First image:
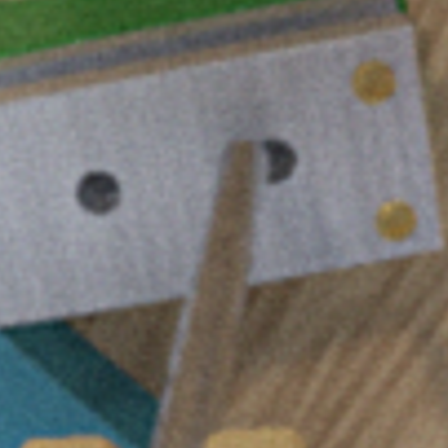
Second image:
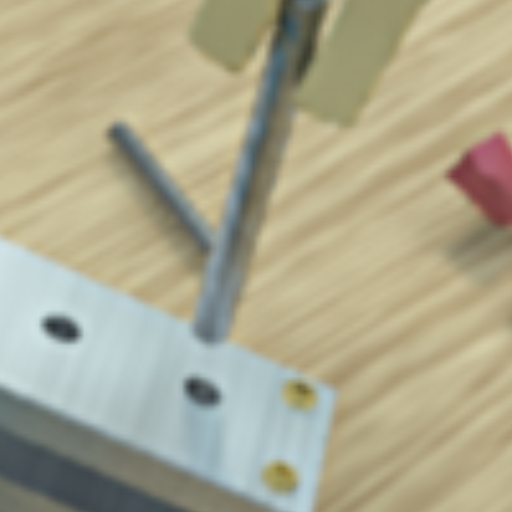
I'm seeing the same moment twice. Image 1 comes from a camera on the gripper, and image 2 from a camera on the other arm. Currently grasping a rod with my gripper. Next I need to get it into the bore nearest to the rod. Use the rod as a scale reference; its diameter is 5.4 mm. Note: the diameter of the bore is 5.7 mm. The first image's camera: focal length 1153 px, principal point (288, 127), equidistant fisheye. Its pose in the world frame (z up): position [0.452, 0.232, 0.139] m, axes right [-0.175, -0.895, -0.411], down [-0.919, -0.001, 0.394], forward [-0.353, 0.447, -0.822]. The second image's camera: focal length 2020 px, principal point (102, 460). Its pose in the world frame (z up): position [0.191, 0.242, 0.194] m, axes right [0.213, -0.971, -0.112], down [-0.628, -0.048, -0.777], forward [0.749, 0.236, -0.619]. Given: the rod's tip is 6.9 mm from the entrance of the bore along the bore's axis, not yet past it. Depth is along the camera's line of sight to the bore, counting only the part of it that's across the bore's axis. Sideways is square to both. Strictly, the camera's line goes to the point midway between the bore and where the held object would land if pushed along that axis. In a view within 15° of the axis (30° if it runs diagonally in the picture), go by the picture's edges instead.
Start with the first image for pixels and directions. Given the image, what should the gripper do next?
Tilt the rod's back end 9 deg right and 12 deg to the near side, pivoting on its tip. Shift the rod 3.1 mm right and 3.4 mm to the far side. Then slide it straight in.
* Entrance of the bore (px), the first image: (272, 161)
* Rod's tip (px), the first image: (245, 158)
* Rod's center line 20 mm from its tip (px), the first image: (220, 275)
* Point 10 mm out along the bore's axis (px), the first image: (276, 196)
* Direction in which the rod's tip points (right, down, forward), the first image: [0.08, -0.54, 0.84]
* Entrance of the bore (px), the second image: (202, 392)
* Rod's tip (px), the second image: (209, 331)
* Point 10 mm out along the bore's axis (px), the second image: (232, 339)
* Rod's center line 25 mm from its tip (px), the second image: (248, 199)
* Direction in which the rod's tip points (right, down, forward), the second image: [-0.15, 0.60, 0.79]
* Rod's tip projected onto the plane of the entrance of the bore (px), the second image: (189, 367)
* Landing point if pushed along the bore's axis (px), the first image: (243, 136)
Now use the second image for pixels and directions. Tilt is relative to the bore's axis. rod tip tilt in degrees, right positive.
8
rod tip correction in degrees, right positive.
-8
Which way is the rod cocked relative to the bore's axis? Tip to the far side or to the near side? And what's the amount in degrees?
12 deg to the far side
